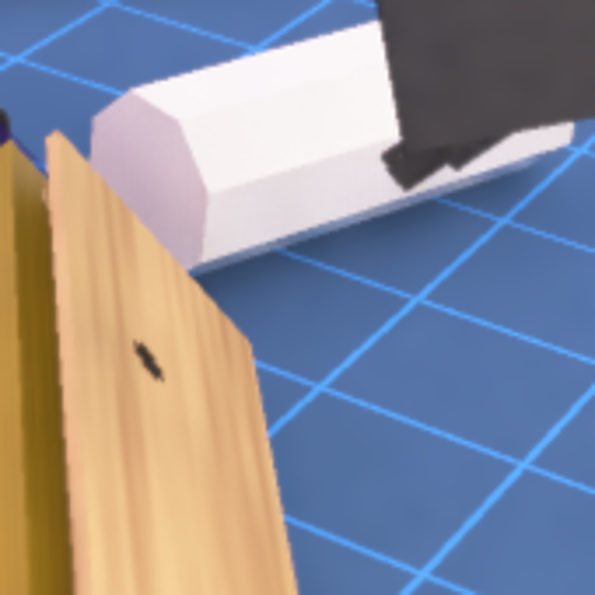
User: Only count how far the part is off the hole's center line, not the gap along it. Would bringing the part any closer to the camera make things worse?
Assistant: Yes
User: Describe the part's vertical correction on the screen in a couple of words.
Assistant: Move it down
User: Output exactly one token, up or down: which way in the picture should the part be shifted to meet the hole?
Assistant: down
